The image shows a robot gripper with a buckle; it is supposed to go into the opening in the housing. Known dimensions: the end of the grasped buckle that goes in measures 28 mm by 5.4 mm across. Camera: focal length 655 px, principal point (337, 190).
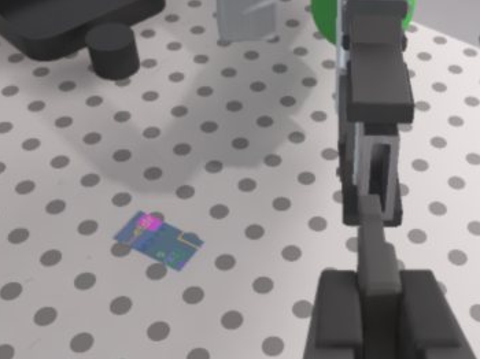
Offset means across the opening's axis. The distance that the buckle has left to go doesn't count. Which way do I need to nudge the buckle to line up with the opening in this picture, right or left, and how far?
Right, 4.8 mm
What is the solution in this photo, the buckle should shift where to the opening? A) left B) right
B
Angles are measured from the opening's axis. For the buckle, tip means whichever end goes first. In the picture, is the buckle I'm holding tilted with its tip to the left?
Yes
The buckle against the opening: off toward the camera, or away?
toward the camera
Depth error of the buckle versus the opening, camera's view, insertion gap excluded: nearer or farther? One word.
nearer
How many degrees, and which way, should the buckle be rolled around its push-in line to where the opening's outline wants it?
2° clockwise.
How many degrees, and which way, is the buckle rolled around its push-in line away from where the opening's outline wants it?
2° counterclockwise.
